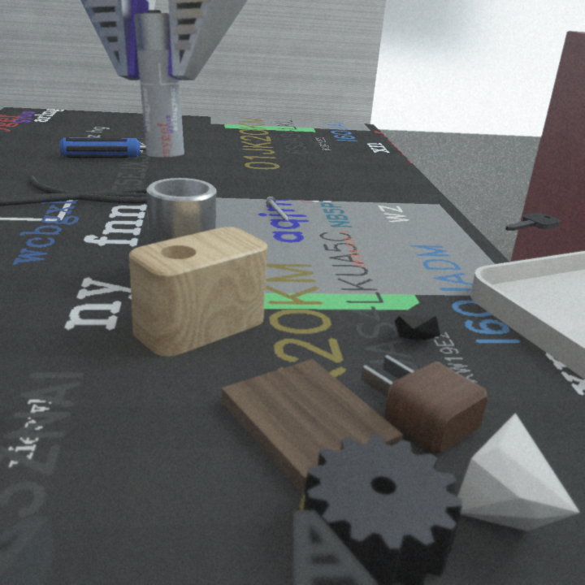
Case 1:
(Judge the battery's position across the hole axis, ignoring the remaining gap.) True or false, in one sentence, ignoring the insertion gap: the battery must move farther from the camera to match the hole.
True, it must move farther from the camera.
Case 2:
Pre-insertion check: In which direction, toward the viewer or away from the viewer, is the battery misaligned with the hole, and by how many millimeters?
Toward the viewer, 3 mm
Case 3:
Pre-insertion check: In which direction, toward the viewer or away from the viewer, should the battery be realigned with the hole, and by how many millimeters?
Away from the viewer, 3 mm
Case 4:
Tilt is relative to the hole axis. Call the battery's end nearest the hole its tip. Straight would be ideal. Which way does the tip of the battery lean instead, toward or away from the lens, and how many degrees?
Toward the lens, 7.7°
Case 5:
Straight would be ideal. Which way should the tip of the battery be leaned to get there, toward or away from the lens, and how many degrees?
Away from the lens, 7.7°
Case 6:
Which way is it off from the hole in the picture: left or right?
Left
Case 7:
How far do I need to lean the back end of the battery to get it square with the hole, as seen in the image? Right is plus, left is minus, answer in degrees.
3.4°
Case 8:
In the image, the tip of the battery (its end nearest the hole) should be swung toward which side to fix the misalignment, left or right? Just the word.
left
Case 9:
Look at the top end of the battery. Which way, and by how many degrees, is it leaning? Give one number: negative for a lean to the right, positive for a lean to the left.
+3.4°
